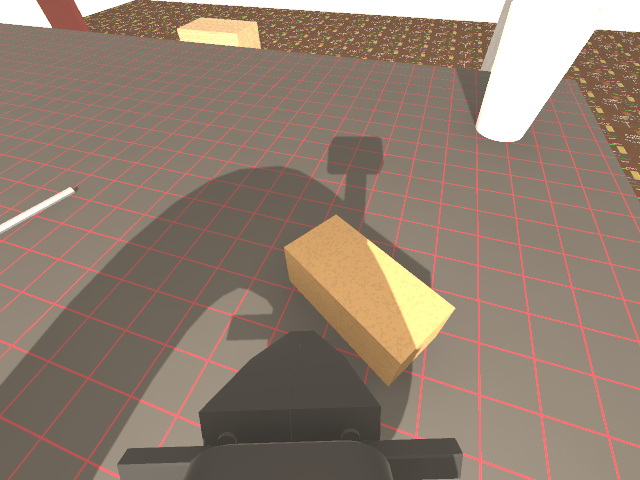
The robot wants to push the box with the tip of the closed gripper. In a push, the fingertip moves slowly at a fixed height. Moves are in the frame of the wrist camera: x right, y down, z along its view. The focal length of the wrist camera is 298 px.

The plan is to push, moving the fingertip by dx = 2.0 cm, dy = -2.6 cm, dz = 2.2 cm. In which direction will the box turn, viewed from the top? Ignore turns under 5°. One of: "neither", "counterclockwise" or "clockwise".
clockwise
